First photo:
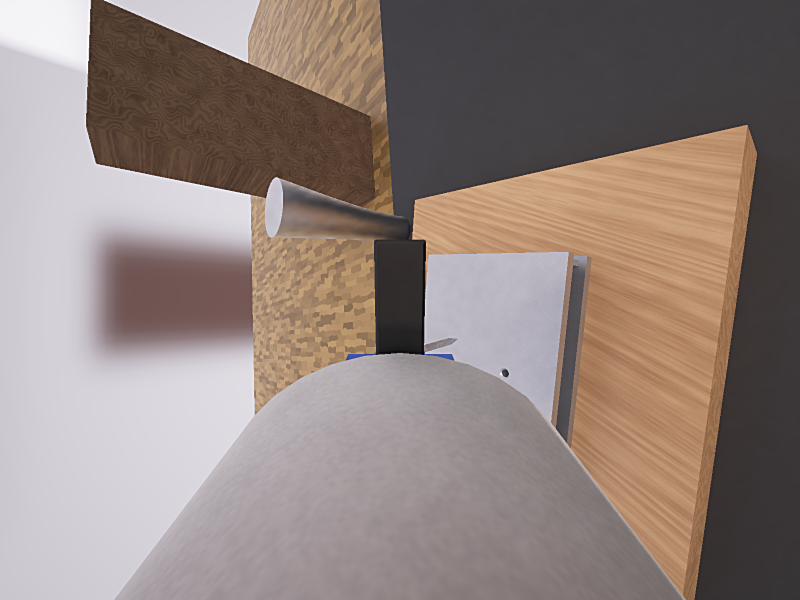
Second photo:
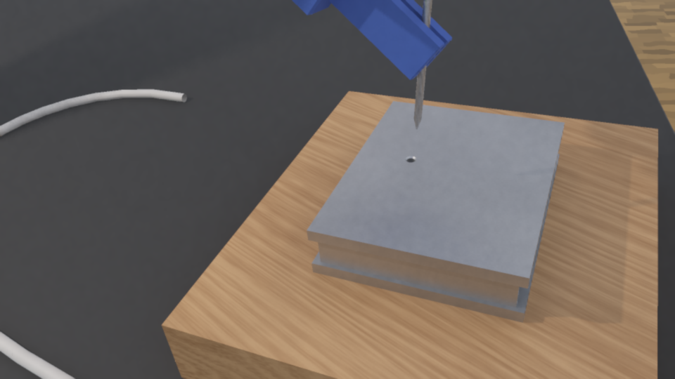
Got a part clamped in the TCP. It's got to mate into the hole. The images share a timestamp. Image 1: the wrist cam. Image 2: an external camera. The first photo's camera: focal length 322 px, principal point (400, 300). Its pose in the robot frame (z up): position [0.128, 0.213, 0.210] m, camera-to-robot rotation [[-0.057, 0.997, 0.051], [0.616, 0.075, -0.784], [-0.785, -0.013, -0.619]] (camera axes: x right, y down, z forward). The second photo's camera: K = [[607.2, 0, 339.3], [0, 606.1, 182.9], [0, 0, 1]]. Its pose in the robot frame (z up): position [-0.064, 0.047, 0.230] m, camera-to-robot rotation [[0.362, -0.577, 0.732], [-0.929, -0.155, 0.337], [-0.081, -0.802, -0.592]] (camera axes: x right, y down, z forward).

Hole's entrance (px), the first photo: (504, 373)
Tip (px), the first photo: (457, 339)
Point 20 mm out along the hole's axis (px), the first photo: (480, 378)
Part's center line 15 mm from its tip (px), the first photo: (434, 345)
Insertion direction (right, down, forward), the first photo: [0.79, 0.01, 0.62]
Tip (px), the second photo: (416, 129)
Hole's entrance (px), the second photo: (410, 159)
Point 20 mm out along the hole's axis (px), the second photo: (410, 124)
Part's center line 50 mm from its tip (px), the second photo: (426, 12)
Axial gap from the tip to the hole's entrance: 29.5 mm
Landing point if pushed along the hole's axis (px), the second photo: (417, 183)
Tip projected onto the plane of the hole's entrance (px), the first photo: (493, 335)
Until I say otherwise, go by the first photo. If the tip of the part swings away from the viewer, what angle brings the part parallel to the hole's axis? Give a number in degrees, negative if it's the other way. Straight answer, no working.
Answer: 5
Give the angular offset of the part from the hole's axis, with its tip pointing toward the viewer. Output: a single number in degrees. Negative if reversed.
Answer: 5
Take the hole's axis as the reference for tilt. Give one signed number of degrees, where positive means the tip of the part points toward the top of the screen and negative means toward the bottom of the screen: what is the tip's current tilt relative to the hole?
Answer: 7
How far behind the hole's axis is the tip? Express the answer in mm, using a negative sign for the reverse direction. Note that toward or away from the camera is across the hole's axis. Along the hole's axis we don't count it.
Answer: 1.7
